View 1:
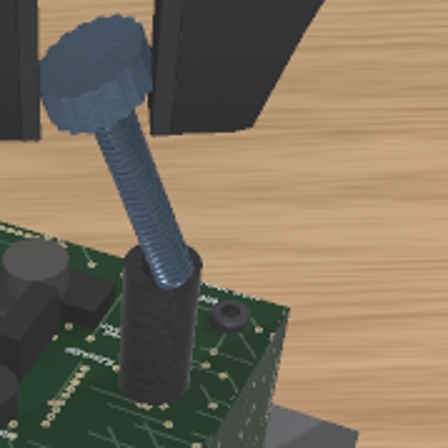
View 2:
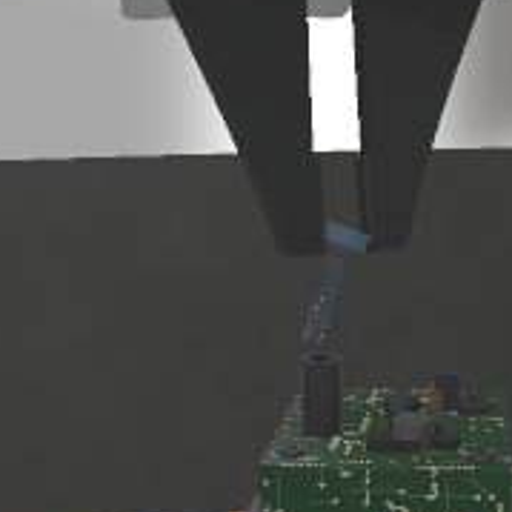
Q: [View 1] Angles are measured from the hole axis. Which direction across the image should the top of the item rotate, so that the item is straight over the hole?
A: Right
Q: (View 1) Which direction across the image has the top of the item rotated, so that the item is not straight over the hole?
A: Left
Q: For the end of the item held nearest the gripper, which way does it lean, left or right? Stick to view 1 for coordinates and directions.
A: left
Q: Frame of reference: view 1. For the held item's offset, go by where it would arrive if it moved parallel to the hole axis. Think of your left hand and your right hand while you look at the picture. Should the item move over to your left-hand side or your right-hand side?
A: It should move over to the left-hand side.
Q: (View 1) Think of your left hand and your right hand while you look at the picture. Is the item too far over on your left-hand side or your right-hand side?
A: It's too far over on the right-hand side.
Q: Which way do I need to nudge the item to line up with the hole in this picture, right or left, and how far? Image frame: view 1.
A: Left, 1.3 mm
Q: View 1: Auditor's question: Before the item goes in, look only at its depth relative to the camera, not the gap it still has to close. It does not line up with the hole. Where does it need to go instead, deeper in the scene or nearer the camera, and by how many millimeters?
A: Deeper in the scene, 4.6 mm
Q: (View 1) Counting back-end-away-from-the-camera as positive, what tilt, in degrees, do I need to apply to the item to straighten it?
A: 6 degrees
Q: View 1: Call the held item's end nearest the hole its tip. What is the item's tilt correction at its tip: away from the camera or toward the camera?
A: The tip needs 6° toward the camera.
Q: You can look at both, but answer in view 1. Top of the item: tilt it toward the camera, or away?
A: Away
